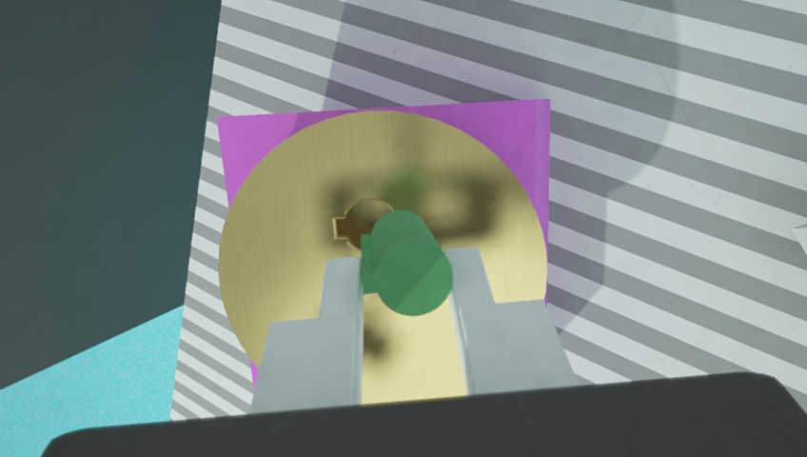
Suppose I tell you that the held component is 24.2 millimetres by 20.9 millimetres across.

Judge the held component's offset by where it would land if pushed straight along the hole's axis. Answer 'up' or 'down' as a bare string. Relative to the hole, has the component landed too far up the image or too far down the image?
up
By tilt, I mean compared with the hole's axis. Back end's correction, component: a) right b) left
b
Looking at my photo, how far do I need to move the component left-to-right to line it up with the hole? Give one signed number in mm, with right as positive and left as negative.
-13.4 mm
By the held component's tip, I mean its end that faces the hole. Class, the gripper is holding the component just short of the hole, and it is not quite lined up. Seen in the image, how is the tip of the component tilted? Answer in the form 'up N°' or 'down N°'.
down 2°
